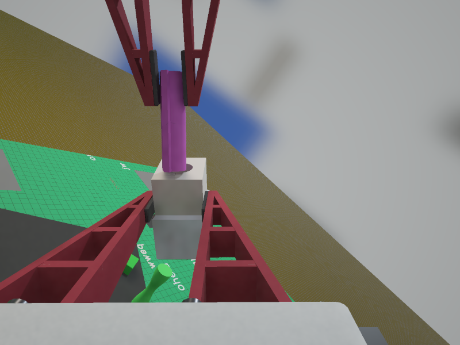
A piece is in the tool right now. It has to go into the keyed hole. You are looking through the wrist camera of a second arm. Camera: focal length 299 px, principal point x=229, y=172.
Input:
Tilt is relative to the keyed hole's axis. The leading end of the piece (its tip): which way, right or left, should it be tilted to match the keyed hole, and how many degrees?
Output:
Right, 3°

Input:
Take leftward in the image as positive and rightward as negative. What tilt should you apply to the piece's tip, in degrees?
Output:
-3°

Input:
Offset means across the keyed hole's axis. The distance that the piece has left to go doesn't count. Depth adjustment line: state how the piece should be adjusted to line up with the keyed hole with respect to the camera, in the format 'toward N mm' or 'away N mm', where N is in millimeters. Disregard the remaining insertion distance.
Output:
away 6 mm

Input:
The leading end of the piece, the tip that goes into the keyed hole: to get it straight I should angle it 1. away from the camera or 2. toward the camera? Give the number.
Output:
1

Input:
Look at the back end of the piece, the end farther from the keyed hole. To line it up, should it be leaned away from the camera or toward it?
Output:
Toward it

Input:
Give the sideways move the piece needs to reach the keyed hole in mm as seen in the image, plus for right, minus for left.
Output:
+3 mm

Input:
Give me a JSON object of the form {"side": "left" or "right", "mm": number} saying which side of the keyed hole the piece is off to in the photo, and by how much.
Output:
{"side": "left", "mm": 3}
